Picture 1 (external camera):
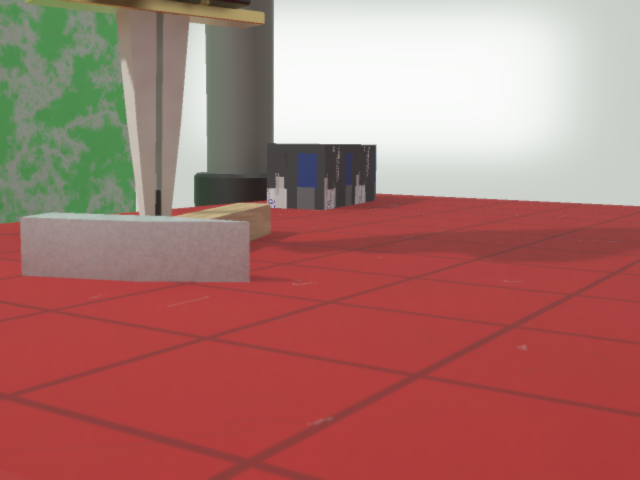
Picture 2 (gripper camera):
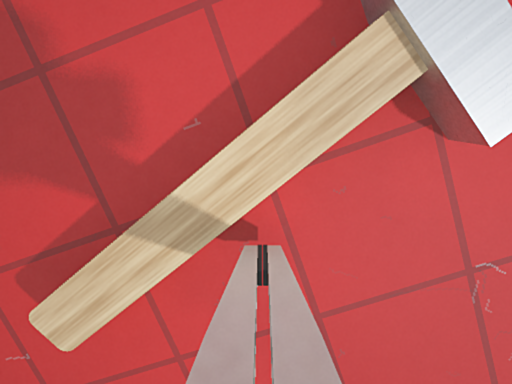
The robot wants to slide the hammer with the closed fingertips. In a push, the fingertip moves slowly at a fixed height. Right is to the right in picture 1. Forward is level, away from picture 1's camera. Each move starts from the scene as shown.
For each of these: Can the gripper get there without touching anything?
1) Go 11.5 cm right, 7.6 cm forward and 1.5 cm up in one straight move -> No.
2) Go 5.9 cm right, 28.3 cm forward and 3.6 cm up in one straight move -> No.
